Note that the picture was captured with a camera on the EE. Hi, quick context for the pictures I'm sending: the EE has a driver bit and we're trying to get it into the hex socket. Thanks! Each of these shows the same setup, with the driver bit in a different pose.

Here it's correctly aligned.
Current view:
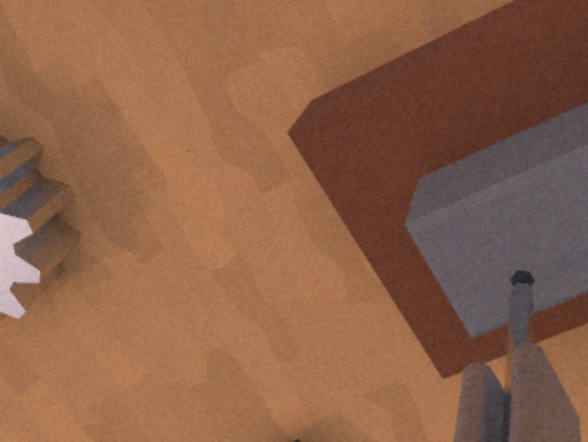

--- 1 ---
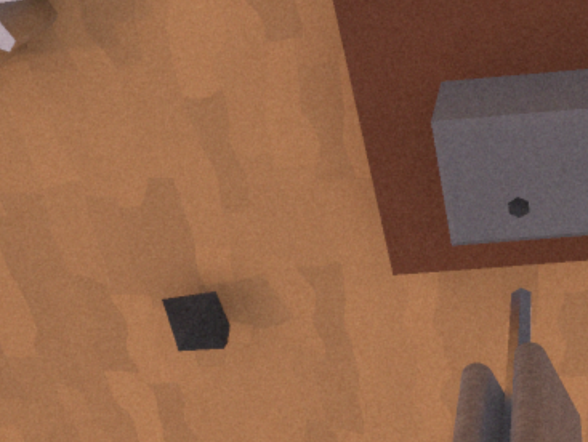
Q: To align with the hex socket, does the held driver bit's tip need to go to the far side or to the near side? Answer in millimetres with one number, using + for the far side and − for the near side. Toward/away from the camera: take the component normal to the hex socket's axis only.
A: -7
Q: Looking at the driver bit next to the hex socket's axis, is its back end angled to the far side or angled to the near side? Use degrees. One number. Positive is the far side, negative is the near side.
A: -6
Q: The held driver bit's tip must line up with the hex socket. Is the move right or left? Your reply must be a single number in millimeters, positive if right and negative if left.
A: -1
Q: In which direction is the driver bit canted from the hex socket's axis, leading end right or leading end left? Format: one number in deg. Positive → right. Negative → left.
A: 1
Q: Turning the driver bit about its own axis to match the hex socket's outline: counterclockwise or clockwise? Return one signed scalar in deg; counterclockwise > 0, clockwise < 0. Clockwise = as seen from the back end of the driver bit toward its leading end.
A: -1
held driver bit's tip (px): [521, 297]
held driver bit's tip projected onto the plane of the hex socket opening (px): [523, 236]
